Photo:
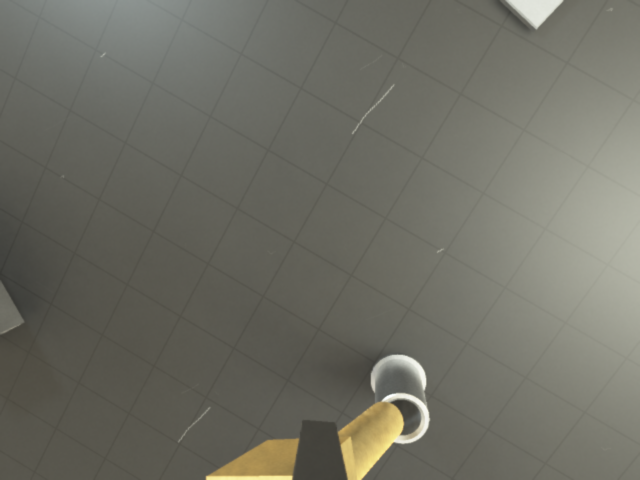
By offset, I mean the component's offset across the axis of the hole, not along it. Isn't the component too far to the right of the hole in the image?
No

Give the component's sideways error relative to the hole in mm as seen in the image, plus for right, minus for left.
-6 mm

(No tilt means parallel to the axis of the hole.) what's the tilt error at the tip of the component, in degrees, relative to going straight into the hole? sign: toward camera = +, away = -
-14.9°

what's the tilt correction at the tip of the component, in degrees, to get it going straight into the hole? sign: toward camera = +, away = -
+14.9°

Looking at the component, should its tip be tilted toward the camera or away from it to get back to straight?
toward

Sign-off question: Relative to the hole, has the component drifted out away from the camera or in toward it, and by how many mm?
In toward the camera, 5 mm

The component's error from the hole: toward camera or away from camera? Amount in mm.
Toward camera, 5 mm.

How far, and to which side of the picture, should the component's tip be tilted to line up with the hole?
16.2° to the left

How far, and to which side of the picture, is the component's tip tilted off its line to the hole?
16.2° to the right

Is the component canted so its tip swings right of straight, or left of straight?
Right
